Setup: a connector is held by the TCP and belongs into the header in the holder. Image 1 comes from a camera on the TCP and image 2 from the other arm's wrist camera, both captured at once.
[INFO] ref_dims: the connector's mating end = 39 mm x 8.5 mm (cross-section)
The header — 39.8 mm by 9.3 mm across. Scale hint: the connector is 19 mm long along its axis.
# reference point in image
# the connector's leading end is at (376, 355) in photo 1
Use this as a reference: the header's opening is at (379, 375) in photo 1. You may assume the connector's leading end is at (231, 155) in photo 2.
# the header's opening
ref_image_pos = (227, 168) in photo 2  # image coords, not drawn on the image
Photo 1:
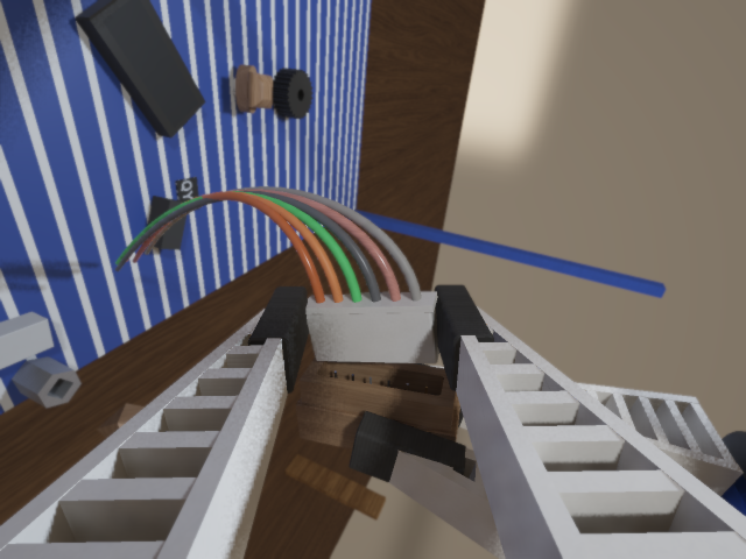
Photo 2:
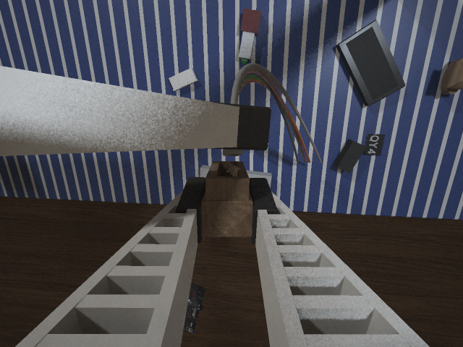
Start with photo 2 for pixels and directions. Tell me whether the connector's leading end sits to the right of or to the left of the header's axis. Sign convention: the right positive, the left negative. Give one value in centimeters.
0.19

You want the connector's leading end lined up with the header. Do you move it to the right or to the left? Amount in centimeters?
left, 0.19 cm

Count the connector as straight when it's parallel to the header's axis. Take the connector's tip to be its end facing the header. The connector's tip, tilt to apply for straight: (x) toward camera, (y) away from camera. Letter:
y

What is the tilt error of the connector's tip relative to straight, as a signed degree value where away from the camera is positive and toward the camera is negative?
-8°

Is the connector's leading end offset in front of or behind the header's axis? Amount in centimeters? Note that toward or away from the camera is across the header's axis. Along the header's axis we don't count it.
behind, 0.12 cm

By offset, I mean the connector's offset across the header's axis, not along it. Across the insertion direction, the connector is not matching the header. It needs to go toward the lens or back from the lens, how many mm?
Toward the lens, 1.2 mm.

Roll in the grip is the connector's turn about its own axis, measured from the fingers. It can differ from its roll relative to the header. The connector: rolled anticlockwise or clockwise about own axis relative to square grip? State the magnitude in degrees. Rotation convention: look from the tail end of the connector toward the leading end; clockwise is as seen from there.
clockwise, 16 degrees

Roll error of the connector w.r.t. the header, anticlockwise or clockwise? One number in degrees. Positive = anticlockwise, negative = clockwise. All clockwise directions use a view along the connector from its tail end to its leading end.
1
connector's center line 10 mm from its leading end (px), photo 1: (371, 327)
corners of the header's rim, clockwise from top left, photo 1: (326, 357), (444, 376), (440, 396), (315, 374)
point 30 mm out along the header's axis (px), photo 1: (377, 291)
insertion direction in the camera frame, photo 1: [0.02, 0.90, 0.43]
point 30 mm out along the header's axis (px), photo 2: (228, 104)
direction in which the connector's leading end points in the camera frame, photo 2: [-0.03, 1.00, 0.05]
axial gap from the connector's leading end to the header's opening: 0.63 cm
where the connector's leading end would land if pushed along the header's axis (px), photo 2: (231, 167)
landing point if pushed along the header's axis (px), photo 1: (377, 371)

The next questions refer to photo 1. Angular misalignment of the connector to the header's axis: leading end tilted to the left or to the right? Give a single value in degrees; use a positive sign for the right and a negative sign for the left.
8

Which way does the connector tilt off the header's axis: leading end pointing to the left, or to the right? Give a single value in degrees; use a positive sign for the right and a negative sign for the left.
8
